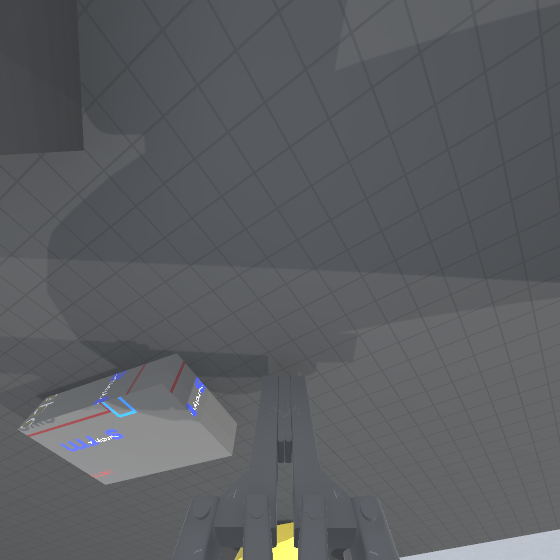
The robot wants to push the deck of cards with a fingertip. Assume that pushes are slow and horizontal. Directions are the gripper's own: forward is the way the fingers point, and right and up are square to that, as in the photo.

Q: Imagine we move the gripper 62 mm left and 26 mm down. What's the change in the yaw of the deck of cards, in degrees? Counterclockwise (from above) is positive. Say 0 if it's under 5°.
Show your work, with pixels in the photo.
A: The push goes from (284, 387) to (161, 422).
In the photo, it goes mostly left.
The center of mass is at (137, 426). Projected to the push's height, it's at (135, 430).
The push's line passes through the center of mass.
Pushing left, through the center of mass, slides it with almost no turn.
Answer: 0
